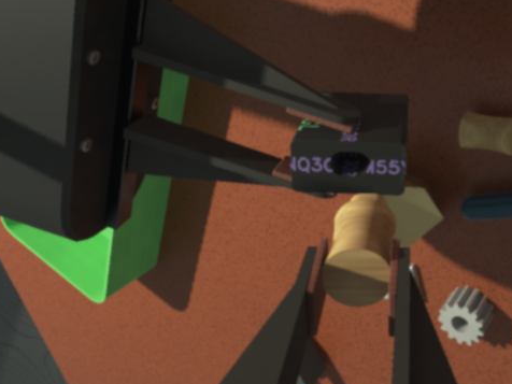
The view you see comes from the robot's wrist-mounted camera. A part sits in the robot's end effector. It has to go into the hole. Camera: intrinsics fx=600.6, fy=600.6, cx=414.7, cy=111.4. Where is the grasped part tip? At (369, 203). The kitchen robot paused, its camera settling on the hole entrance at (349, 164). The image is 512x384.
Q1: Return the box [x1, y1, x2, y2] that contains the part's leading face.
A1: [351, 193, 386, 213]
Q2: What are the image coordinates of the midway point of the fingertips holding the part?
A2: (361, 258)
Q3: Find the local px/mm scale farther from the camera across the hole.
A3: 2.6
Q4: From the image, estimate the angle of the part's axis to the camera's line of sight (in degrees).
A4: 30 degrees
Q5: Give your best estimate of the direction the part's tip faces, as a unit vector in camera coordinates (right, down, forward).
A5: [0.01, -0.35, 0.94]
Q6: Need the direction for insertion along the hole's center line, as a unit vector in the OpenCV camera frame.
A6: [0.01, -0.35, 0.94]
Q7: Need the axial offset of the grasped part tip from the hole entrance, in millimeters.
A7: 13.0 mm
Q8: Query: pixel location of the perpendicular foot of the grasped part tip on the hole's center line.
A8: (345, 181)
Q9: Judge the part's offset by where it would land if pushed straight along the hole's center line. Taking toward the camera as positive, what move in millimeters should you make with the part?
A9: 6.6 mm
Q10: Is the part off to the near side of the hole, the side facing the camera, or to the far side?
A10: far
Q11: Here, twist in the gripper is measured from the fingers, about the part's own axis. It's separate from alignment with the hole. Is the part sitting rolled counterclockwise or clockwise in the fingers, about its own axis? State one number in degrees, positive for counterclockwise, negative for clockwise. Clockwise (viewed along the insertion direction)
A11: 0
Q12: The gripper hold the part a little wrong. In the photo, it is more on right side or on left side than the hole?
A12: Right side
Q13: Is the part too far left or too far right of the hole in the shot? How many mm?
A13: Right, 9.2 mm
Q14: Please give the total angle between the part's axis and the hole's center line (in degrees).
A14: 0 degrees
